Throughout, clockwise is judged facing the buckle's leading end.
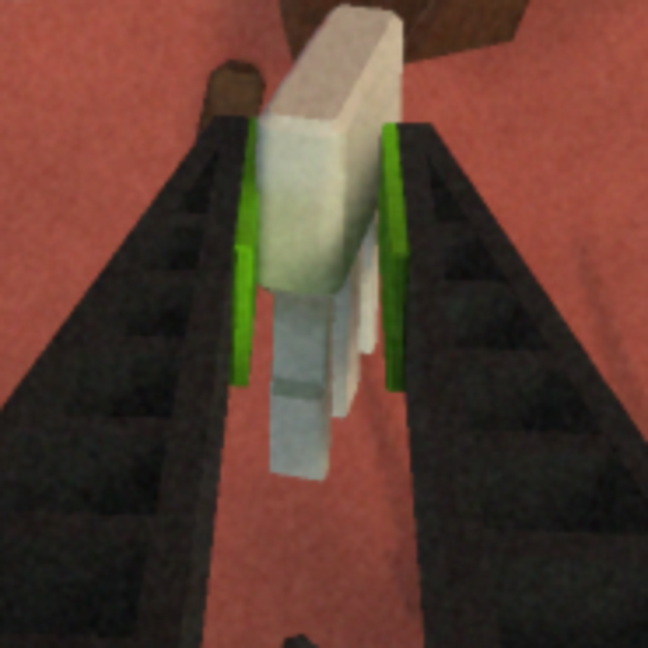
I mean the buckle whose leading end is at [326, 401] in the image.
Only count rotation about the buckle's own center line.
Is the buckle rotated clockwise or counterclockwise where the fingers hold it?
counterclockwise
